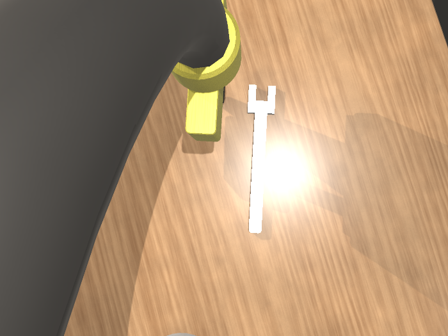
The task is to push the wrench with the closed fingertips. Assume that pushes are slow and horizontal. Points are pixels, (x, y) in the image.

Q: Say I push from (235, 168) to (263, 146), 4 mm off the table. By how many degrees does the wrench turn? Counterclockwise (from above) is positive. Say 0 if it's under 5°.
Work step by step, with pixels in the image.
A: In the image, it goes mostly right.
The center of mass is at (259, 151).
The push's line passes through the center of mass.
Pushing right, through the center of mass, slides it with almost no turn.
Answer: 0
